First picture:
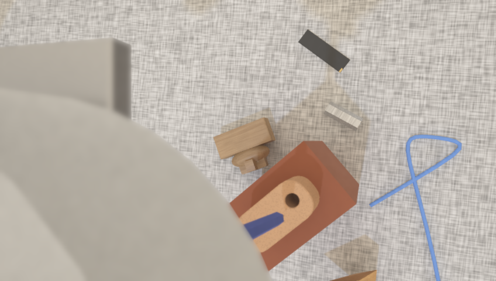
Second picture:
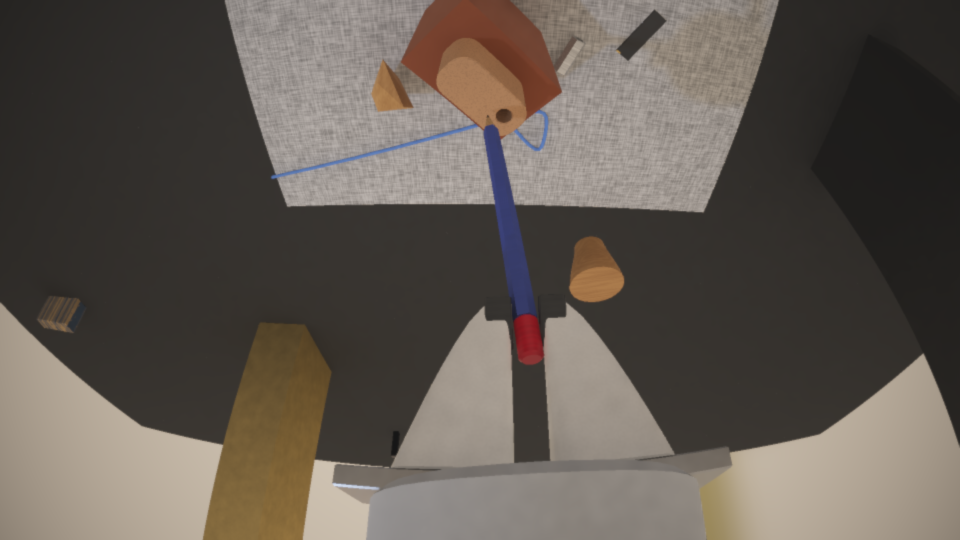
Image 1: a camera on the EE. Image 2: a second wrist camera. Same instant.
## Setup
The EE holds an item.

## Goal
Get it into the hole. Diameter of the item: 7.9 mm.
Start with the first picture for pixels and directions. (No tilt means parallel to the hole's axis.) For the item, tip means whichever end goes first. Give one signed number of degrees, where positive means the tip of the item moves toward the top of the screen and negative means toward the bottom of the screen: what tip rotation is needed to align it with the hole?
5

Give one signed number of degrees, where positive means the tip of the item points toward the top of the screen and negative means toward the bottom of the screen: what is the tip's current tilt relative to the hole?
-5

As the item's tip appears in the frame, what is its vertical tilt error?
Tip tilted down

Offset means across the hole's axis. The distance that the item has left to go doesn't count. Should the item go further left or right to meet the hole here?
right

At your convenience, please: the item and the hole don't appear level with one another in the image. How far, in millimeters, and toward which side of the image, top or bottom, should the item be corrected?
Toward the top, 8.8 mm
